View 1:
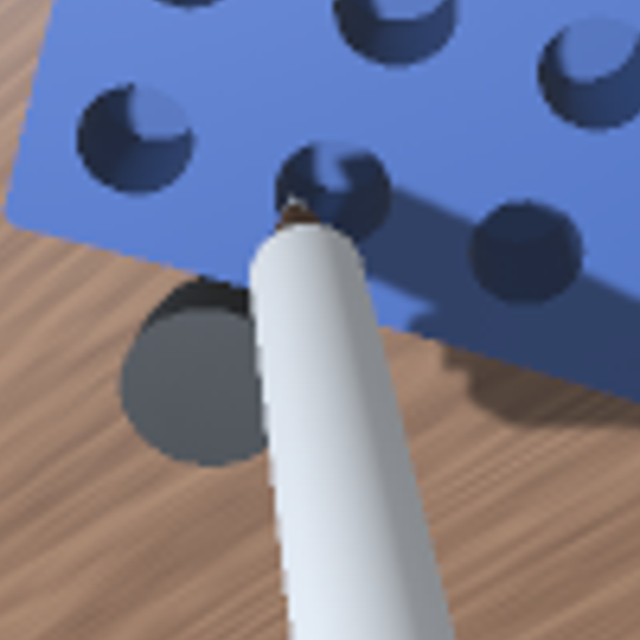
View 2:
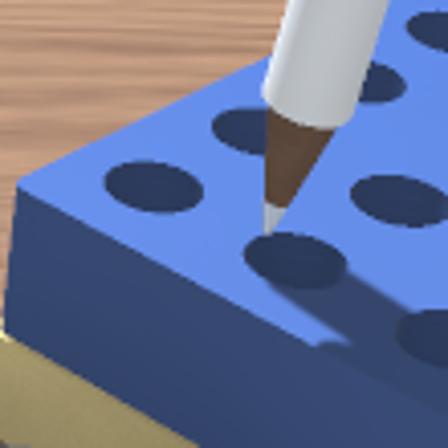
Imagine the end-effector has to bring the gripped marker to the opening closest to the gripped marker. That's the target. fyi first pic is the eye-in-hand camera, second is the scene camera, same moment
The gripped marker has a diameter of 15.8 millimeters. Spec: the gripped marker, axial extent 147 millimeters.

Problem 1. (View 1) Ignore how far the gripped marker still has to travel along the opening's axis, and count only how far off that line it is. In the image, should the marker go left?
No
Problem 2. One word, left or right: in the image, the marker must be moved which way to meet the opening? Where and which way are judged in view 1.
right
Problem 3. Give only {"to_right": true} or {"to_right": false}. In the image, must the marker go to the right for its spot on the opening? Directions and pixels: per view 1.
{"to_right": true}
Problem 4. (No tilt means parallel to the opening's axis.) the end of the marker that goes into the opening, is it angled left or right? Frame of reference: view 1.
left
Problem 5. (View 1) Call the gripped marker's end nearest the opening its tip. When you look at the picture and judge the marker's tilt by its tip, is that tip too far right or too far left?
The tip is too far left.
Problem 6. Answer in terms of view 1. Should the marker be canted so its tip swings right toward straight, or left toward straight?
Right
